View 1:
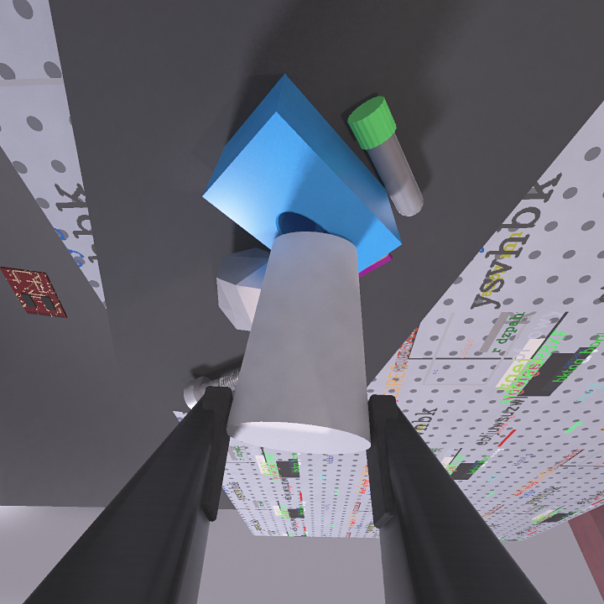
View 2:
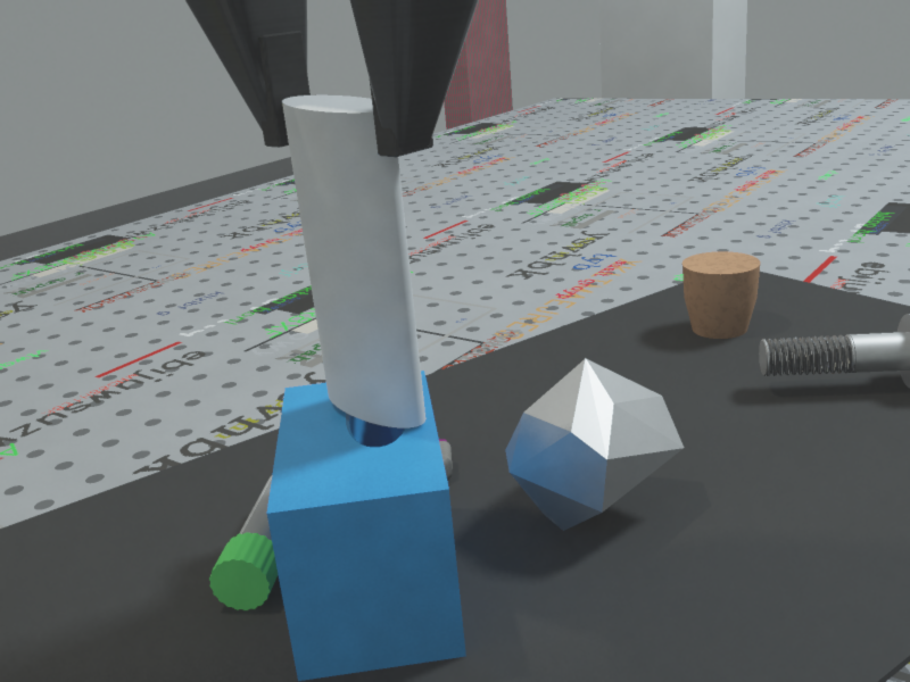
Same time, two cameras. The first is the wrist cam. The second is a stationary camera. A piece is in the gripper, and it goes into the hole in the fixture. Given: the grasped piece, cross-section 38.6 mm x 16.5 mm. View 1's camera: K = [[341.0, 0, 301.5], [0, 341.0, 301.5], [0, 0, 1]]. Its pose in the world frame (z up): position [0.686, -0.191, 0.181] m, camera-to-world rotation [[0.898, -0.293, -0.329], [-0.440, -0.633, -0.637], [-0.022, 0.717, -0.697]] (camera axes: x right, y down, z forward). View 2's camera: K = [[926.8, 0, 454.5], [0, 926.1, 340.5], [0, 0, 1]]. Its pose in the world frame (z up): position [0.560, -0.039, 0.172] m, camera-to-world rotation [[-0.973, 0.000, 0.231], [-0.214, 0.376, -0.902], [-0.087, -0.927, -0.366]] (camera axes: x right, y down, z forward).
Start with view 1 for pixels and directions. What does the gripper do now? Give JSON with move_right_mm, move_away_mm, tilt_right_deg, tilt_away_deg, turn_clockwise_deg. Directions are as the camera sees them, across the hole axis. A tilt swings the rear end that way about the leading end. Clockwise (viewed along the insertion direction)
{"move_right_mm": -1.4, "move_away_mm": -1.3, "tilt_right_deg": 3, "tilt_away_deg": 3, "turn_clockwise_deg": 42}
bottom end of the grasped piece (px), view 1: (314, 247)
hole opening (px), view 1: (311, 242)
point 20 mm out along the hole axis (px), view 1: (311, 270)
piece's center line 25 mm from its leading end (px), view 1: (311, 282)
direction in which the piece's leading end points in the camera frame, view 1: [0.08, -0.68, 0.73]
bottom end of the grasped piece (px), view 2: (375, 405)
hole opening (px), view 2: (376, 415)
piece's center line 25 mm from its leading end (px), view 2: (365, 330)
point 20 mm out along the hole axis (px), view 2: (368, 353)
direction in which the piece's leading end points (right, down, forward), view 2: [0.08, 0.90, 0.44]
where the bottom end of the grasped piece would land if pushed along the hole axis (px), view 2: (376, 412)
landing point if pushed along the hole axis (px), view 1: (314, 244)
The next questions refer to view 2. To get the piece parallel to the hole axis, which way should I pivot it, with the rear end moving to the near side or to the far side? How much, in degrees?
far side, 4°
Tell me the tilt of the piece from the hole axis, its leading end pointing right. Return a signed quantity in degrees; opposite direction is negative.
0
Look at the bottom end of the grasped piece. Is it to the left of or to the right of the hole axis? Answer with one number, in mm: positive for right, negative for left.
-0.1
